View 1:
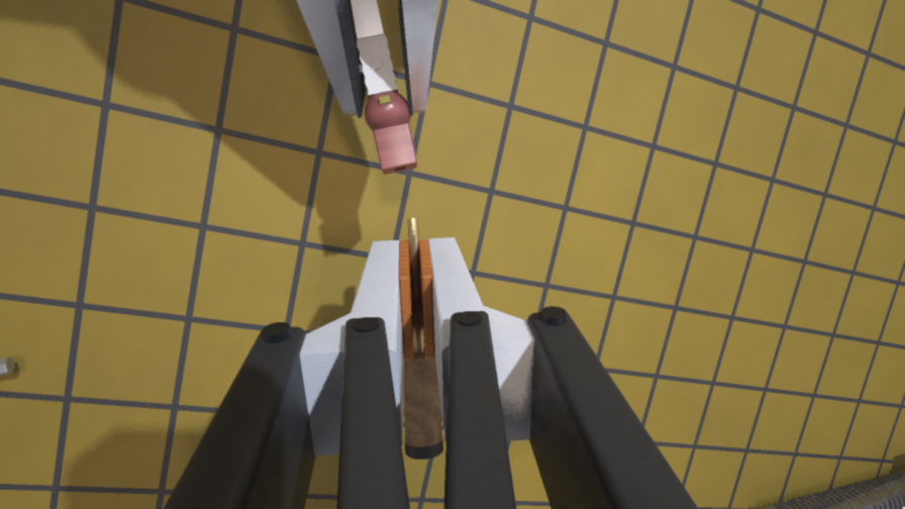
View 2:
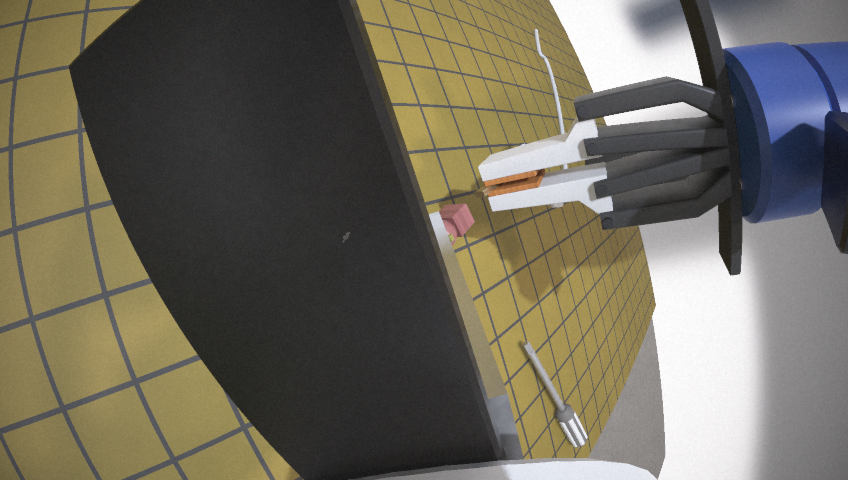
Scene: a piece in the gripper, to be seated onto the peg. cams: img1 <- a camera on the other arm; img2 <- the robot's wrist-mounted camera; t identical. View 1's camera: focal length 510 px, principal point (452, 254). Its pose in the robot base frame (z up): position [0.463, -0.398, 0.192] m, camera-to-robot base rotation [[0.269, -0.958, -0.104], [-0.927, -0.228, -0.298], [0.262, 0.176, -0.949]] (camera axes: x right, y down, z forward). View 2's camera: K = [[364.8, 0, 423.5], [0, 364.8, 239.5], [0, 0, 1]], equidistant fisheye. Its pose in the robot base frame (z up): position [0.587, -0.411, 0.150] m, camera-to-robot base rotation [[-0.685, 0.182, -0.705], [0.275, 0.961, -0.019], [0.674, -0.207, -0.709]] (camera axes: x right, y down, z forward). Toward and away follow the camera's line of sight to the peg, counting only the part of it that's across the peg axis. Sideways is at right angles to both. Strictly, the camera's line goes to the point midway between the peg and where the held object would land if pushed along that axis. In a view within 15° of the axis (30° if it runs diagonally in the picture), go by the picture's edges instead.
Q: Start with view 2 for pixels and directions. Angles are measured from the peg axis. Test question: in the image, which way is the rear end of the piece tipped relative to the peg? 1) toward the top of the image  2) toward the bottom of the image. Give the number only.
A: 2
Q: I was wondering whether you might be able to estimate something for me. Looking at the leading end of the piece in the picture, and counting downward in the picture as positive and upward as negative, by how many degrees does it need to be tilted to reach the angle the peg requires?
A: +10°
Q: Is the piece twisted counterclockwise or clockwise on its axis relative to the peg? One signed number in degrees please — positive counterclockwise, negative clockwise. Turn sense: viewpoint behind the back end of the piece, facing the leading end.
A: 0
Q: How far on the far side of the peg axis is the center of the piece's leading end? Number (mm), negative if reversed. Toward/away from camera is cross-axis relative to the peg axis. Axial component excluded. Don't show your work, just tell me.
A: 2.3
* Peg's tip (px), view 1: (412, 219)
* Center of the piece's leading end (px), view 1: (400, 168)
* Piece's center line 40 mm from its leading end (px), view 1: (366, 17)
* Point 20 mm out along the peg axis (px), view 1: (408, 143)
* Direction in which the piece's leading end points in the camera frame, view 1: [0.21, 0.97, 0.07]
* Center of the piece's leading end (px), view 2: (459, 213)
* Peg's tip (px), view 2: (479, 194)
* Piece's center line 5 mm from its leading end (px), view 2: (453, 220)
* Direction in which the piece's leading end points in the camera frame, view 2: [0.59, -0.62, 0.52]
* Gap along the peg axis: 13.6 mm
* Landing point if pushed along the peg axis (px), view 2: (478, 200)
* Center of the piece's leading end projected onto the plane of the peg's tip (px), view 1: (402, 219)
